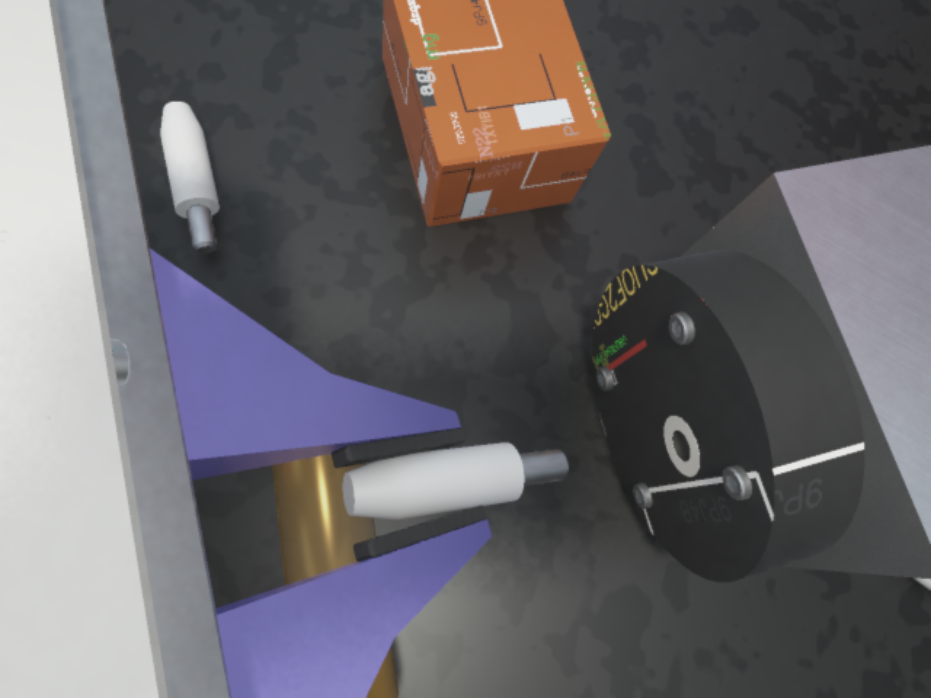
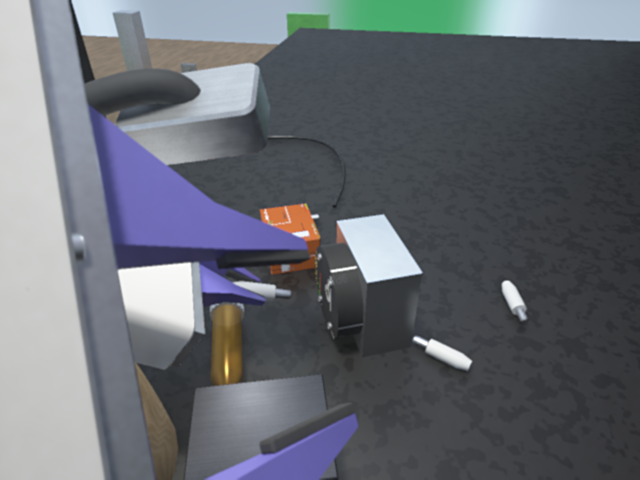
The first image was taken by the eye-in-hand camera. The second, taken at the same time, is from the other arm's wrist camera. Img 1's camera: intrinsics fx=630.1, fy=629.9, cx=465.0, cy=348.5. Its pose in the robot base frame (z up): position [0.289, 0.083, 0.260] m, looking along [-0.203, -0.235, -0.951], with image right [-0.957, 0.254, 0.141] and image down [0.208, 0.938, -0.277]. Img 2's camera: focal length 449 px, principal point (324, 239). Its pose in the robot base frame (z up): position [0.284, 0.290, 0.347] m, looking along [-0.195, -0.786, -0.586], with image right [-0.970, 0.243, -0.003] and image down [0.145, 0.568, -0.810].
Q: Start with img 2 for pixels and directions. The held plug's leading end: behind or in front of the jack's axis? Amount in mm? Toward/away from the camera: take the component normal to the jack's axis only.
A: 0 mm
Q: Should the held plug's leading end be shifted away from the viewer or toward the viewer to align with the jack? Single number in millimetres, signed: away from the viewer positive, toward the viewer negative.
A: 0
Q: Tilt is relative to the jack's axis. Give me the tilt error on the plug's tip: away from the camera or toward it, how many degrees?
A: Away from the camera, 8°
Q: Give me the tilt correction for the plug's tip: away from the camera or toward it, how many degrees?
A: Toward the camera, 8°
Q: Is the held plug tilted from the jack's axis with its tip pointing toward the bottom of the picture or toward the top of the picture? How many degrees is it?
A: down, 16°
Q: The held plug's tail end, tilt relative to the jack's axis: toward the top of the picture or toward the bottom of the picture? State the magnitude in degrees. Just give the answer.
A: up, 16°
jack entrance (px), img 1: (681, 445)
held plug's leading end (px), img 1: (562, 464)
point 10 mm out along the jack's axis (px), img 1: (633, 458)
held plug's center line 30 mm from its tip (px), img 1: (404, 486)
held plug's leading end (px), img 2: (290, 295)
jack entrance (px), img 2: (327, 293)
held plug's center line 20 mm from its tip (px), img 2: (259, 291)
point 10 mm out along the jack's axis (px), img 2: (312, 295)
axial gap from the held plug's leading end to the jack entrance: 24 mm
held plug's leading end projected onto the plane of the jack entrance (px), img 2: (326, 288)
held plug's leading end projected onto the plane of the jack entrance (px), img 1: (681, 432)
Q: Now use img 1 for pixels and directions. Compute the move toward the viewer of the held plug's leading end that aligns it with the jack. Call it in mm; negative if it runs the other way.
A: -2
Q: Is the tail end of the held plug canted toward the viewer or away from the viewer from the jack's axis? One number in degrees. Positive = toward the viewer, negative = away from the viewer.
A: 17
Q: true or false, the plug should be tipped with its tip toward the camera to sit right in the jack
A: true
